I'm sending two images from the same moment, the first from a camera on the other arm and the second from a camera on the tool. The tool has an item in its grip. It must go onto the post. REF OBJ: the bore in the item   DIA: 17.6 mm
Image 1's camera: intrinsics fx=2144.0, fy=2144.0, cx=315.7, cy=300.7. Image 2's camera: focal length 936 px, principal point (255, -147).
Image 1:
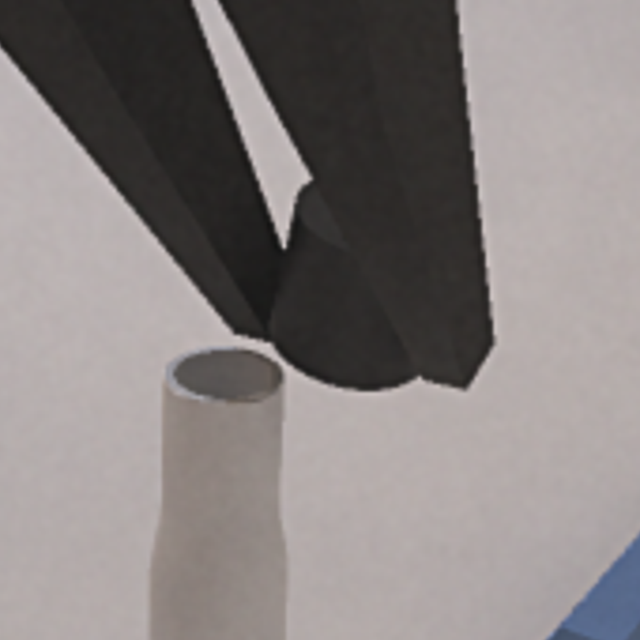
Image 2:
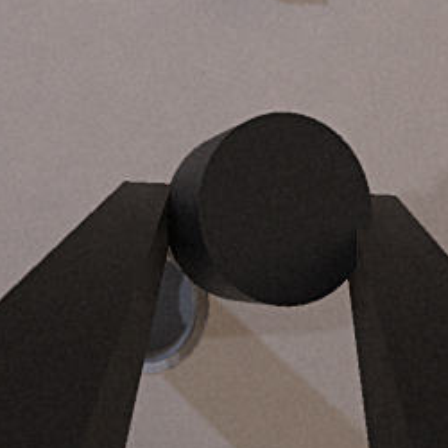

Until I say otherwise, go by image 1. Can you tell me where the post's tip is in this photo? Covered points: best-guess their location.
(224, 374)

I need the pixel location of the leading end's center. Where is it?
(348, 344)

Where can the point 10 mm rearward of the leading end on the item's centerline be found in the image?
(362, 282)

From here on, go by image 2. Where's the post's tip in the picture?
(149, 307)

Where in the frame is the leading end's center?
(241, 213)

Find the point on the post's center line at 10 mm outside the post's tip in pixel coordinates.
(150, 309)

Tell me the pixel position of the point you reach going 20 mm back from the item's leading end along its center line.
(286, 205)

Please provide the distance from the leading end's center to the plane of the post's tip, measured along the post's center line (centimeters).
0.33 cm

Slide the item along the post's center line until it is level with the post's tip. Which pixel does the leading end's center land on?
(238, 215)

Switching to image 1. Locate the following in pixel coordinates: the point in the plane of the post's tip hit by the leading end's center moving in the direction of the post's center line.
(347, 365)

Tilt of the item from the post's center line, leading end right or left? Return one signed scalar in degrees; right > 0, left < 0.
-8

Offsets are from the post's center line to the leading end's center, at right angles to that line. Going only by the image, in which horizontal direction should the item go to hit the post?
Leftward

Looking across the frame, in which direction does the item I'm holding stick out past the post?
To the right.

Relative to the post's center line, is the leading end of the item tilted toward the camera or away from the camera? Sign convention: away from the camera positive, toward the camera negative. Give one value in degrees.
6

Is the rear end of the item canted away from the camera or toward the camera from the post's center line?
Toward

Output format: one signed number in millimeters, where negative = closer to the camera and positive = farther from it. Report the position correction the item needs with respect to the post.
-3.7

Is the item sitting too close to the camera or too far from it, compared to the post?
Too far

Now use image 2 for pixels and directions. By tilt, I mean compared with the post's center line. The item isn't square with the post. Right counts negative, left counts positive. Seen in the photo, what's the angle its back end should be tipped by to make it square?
10°

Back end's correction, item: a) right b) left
b
